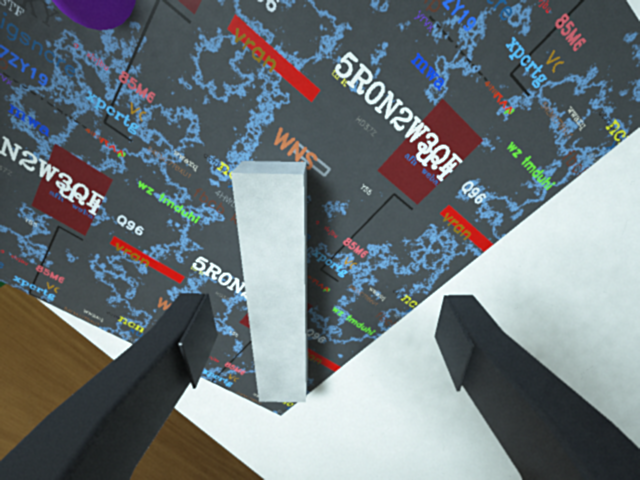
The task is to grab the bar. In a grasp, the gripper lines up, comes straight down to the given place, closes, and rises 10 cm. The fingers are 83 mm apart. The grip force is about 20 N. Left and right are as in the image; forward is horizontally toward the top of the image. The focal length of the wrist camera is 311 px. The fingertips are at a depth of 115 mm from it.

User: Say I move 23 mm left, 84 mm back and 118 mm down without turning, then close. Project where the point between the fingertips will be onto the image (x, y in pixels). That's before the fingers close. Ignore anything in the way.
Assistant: (297, 294)

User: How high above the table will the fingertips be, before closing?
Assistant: 8 mm

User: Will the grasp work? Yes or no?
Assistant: Yes

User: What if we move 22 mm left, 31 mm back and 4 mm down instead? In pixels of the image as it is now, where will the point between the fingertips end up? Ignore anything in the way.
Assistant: (274, 363)

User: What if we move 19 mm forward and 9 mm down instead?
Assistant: (325, 259)

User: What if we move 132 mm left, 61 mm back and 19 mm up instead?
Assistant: (5, 456)

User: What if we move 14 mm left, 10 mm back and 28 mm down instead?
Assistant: (294, 289)
